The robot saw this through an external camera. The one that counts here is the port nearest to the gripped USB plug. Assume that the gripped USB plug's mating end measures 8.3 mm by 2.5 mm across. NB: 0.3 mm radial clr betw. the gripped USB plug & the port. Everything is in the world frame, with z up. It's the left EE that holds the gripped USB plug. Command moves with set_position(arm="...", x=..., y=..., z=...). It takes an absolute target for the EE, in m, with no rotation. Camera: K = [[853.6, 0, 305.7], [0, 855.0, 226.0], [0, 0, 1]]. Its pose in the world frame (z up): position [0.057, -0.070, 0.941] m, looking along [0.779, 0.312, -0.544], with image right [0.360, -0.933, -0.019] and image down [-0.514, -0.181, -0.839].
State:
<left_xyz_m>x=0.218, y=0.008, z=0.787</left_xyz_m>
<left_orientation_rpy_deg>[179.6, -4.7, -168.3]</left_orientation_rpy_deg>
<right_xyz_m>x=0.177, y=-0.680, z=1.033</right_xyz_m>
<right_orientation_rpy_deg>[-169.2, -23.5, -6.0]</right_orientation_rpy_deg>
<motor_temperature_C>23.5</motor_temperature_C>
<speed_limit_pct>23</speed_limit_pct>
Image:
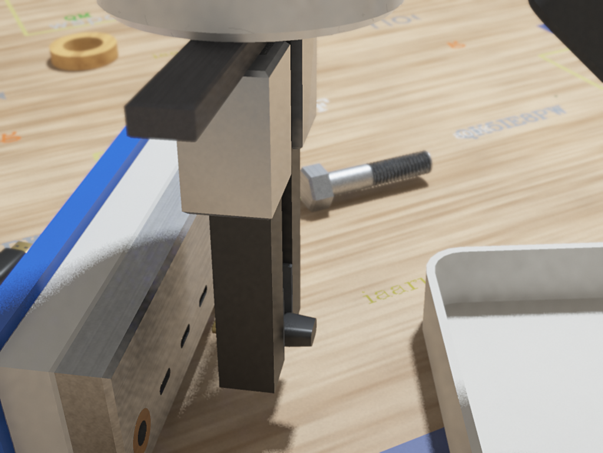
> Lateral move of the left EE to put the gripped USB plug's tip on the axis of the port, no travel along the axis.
set_position(arm="left", x=0.218, y=0.008, z=0.781)
